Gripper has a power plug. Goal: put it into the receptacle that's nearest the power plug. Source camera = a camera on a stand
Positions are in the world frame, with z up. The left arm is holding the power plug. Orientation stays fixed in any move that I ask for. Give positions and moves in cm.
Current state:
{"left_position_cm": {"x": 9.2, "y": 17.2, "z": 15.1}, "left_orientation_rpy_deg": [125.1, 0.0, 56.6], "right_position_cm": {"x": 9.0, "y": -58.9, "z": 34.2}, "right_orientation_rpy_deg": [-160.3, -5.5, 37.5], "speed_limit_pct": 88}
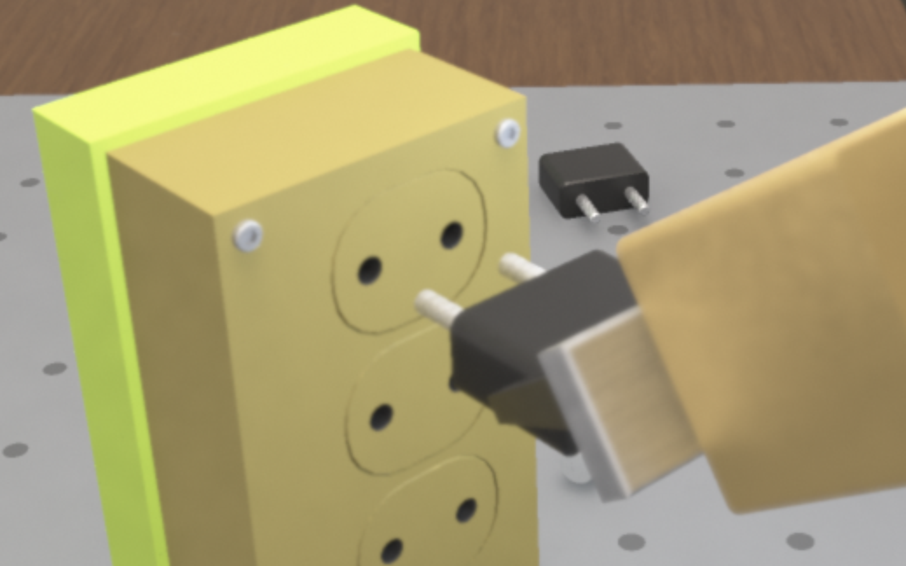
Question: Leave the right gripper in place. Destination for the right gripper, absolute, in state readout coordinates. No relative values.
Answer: {"x": 9.0, "y": -58.9, "z": 34.2}
